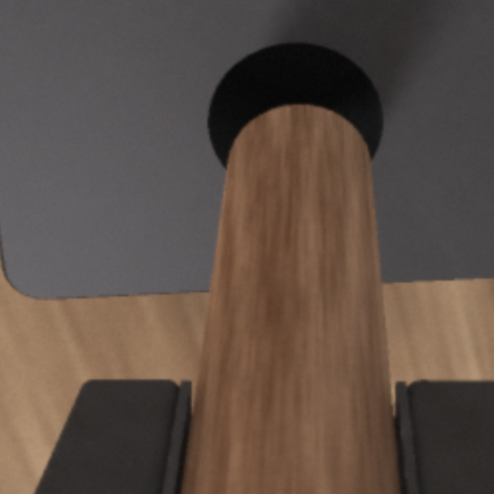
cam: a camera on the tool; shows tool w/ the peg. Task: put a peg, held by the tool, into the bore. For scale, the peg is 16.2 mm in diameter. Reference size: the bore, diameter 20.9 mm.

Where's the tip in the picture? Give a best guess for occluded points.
(299, 169)

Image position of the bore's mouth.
(295, 123)

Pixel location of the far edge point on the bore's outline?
(293, 200)

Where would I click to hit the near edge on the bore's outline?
(298, 42)

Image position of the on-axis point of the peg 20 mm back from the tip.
(297, 272)

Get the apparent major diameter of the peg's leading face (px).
143 px

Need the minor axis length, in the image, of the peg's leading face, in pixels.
126 px

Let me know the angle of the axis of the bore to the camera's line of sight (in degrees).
27°

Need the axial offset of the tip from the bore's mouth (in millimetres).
7.8 mm

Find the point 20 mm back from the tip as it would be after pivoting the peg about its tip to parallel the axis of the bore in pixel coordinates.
(297, 271)

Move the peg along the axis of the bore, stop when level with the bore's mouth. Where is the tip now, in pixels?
(300, 136)

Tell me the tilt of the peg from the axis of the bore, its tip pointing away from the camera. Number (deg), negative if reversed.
0

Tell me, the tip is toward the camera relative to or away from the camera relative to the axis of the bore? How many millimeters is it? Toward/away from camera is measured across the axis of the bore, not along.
Away, 1.8 mm

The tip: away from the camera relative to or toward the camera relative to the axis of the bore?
Away

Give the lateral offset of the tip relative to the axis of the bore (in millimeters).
1.9 mm
